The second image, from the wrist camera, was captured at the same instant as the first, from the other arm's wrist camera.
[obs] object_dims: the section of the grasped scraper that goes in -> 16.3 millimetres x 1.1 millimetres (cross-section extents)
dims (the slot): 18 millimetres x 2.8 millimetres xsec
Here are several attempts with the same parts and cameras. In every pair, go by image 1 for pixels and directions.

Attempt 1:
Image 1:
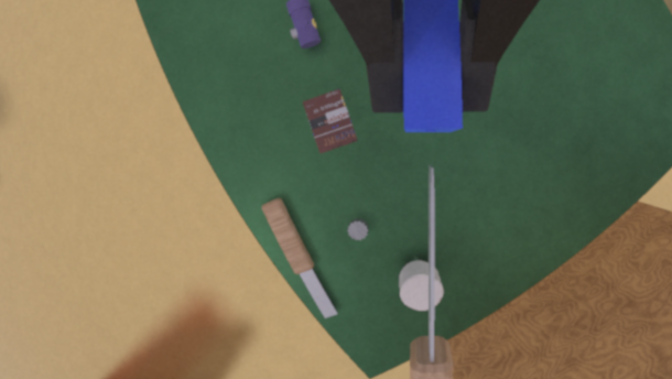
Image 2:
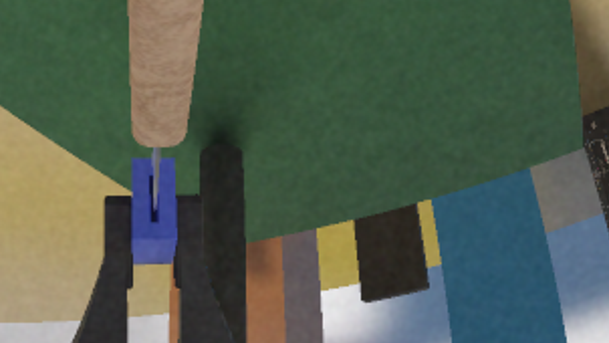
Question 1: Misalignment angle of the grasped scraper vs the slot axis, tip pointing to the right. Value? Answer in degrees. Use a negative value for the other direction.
0.0
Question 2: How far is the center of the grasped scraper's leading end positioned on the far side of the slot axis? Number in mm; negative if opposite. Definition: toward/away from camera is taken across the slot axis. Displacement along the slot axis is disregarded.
0
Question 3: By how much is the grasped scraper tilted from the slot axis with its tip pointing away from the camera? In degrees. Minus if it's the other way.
0.0
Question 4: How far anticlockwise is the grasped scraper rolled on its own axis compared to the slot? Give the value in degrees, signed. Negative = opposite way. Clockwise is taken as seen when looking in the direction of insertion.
0.0
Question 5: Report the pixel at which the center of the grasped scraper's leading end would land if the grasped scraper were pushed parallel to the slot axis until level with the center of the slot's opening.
(430,130)

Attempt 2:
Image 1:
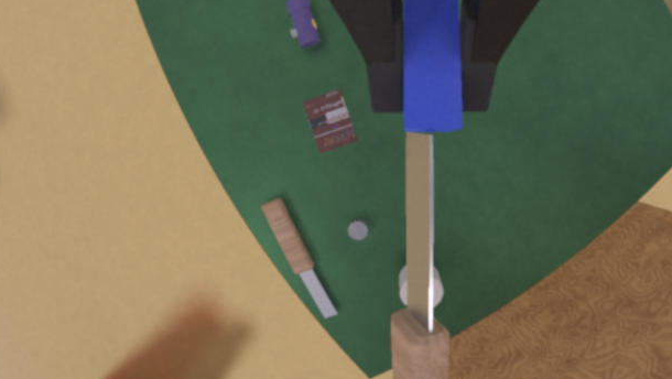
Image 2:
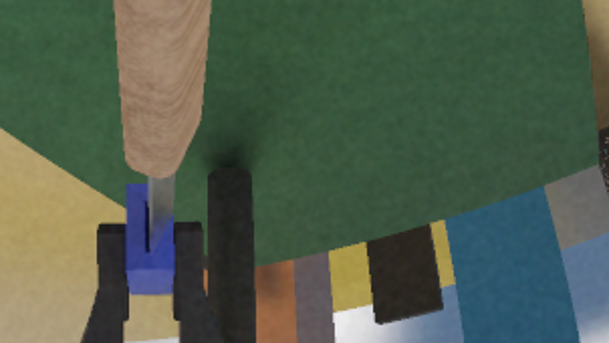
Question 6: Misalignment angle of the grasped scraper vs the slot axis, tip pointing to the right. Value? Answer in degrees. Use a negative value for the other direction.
0.2
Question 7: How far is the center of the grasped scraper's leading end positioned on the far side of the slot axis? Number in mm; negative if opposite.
-4
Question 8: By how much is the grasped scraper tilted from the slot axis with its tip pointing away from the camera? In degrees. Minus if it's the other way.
-5.3
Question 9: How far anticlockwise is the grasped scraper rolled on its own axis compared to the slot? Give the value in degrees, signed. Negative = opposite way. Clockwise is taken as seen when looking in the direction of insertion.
-24.9
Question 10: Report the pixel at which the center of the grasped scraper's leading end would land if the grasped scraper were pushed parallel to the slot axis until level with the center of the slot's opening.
(418,130)
